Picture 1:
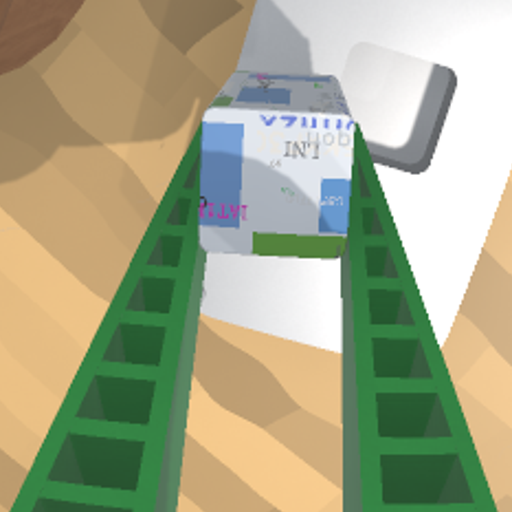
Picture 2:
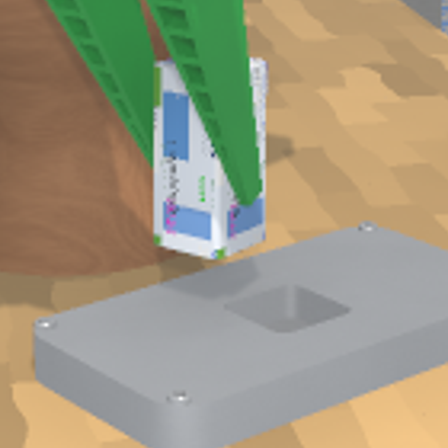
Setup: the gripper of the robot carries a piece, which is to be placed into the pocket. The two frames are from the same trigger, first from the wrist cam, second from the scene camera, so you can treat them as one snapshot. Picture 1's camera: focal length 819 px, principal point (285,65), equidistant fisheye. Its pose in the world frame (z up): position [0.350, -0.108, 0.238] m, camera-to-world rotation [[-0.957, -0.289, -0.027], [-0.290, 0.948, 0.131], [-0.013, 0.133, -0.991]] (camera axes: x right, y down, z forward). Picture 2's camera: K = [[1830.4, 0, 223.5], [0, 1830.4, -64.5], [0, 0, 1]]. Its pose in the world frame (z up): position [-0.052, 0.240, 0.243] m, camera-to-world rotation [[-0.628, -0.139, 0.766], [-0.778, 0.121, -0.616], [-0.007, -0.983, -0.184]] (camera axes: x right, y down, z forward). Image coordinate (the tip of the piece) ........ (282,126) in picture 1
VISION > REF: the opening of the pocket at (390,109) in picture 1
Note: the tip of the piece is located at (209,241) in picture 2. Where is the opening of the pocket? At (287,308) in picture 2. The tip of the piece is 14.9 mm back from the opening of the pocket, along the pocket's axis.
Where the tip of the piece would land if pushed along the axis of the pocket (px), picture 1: (283,113)
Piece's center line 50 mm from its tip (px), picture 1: (275,180)
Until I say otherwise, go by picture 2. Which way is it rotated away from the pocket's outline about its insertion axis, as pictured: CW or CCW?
CCW
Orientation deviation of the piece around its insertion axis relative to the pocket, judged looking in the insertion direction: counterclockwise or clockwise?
counterclockwise
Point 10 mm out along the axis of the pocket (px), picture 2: (287,274)
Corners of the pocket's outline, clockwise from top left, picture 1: (353,37), (461,71), (425,178), (319,146)
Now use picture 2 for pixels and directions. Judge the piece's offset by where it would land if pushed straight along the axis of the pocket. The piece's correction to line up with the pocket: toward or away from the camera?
Toward
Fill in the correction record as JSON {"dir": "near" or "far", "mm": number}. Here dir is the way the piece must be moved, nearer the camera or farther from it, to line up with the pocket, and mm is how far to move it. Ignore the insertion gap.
{"dir": "near", "mm": 13.4}
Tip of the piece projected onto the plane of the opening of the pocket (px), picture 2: (210,290)
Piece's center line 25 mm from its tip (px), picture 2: (209,157)
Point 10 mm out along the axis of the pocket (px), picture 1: (395,117)
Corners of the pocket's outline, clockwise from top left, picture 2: (218,305), (292,282), (356,310), (282,335)
